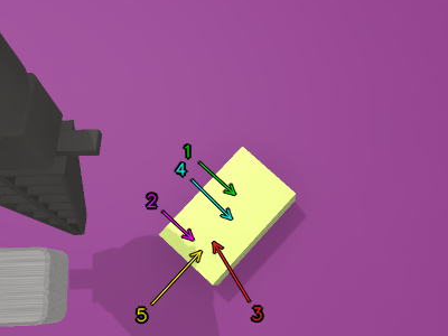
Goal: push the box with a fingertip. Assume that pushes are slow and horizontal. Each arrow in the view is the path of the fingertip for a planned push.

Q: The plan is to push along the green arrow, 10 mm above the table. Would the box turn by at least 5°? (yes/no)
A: yes
